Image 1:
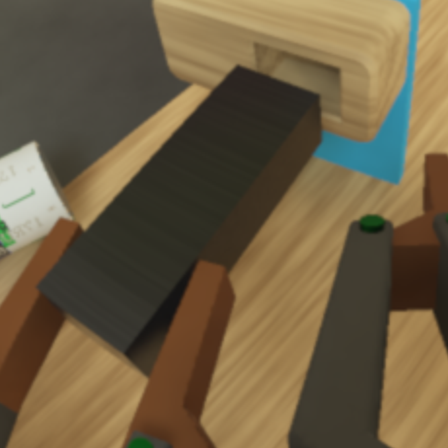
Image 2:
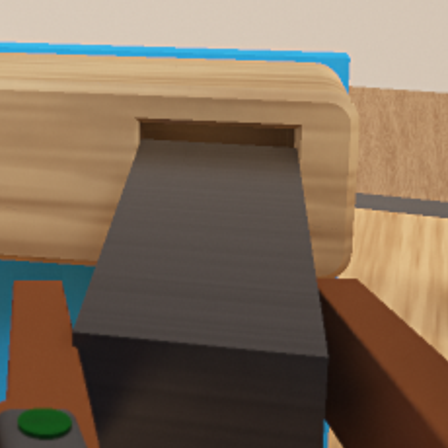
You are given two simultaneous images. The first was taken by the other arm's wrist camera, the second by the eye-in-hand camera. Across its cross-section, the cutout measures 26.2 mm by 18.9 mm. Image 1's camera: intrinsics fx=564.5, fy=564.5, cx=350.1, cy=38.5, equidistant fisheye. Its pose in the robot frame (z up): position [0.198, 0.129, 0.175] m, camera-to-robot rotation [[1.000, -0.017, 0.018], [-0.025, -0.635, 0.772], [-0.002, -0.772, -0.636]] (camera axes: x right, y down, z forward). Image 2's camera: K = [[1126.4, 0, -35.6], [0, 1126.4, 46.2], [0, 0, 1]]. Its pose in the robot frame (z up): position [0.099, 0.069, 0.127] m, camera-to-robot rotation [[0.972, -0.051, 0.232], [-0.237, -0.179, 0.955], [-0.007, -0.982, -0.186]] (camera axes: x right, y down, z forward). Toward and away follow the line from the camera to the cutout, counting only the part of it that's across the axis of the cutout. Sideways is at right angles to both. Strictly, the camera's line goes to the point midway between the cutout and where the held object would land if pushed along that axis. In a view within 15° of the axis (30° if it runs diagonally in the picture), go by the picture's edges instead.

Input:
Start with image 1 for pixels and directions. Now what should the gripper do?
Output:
Tilt the held insert's tail end 2.0° right, pivoting on its tip. Then slide it straight in.
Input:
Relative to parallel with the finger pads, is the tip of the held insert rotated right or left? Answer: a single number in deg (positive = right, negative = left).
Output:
+14.0
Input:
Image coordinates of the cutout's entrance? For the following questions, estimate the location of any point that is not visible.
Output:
(295,82)
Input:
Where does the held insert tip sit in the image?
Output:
(280,102)
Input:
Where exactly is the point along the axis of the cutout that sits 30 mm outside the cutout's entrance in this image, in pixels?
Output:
(237,159)
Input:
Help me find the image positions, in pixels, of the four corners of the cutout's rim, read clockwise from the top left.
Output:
(250,43), (337,70), (339,119), (258,92)
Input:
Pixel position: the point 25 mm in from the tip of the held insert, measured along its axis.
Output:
(226,169)
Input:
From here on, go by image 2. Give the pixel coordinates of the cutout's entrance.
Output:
(214,179)
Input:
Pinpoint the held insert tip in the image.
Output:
(215,195)
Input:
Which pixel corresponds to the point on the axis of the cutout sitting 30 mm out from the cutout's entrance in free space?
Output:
(216,240)
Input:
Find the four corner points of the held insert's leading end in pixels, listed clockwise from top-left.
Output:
(141,139), (297,147), (291,252), (138,240)
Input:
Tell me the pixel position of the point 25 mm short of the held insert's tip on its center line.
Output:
(210,248)
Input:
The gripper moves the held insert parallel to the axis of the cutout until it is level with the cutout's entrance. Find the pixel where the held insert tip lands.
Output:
(215,179)
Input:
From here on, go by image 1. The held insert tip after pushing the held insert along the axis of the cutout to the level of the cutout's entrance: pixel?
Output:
(295,82)
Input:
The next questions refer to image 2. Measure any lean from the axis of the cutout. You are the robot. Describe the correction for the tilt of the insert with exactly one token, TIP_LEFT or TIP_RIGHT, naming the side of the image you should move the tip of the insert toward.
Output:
TIP_LEFT
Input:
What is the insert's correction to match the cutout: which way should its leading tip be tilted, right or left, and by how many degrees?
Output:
Left, 2.3 degrees
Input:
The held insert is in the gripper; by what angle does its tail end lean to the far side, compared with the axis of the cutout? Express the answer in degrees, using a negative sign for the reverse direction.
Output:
-0.2
